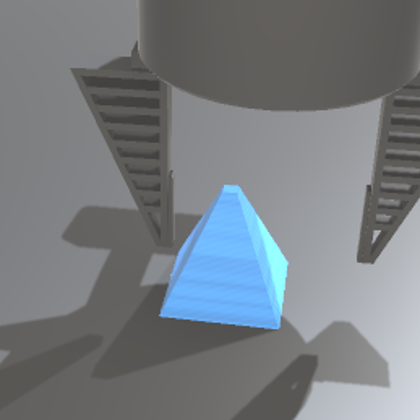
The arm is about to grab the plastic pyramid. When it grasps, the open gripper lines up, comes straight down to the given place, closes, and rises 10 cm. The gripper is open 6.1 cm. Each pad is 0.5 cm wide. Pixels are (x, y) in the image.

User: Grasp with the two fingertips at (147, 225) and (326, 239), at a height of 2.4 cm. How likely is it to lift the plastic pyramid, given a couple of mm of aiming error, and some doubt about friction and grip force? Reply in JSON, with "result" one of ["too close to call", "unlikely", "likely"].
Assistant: {"result": "likely"}
